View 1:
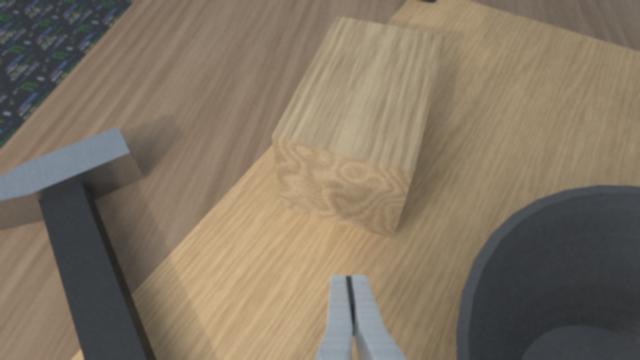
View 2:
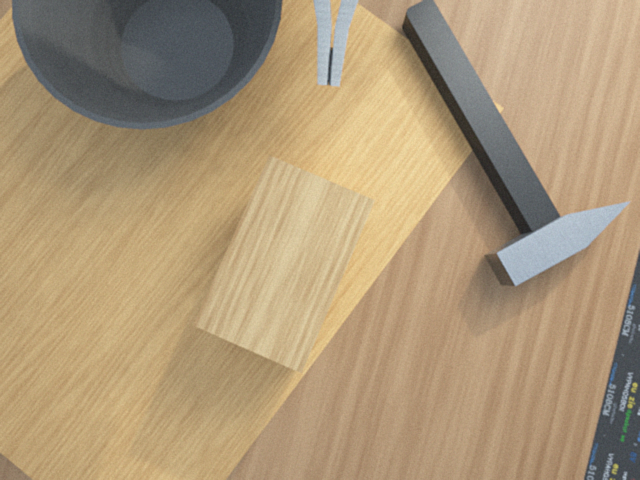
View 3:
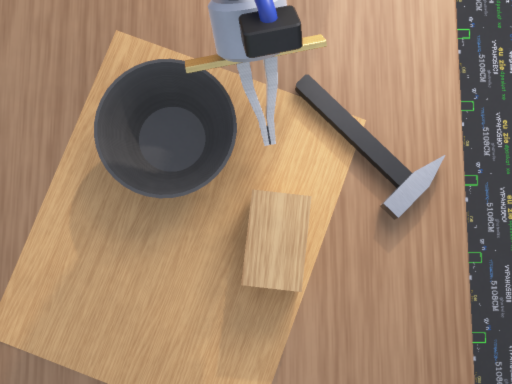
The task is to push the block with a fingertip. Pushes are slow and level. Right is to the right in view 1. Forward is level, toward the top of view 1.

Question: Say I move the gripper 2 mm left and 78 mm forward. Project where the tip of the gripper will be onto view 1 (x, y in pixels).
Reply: (335, 121)

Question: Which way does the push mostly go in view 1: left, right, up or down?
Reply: up

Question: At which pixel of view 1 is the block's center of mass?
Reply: (363, 121)

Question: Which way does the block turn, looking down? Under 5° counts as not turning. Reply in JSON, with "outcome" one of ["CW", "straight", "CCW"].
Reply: {"outcome": "CW"}

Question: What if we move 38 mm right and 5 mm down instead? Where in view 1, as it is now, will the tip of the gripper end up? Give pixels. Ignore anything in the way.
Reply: (459, 295)
